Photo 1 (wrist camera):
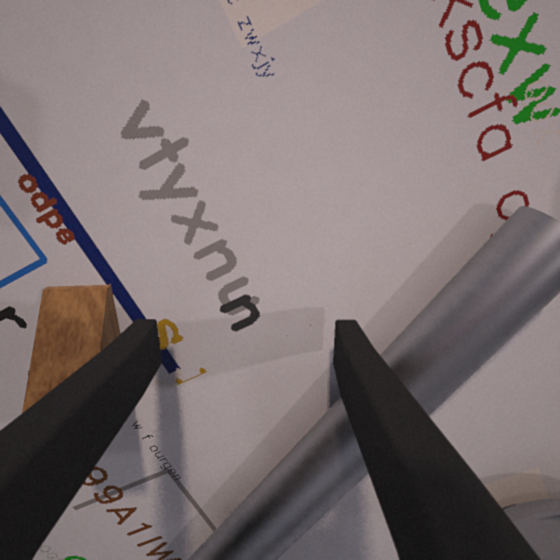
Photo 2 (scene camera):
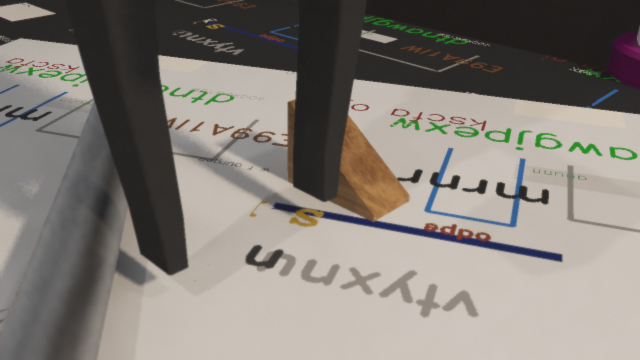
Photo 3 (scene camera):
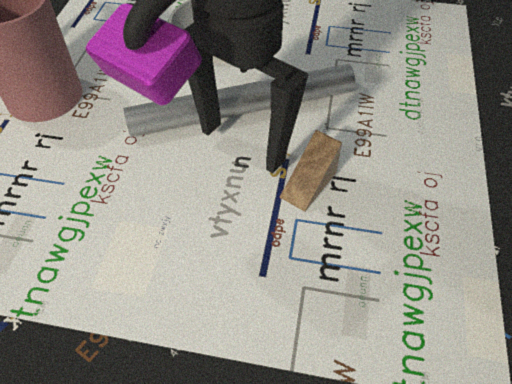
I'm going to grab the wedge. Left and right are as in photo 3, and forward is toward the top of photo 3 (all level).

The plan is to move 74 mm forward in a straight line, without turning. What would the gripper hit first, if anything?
The steel rod
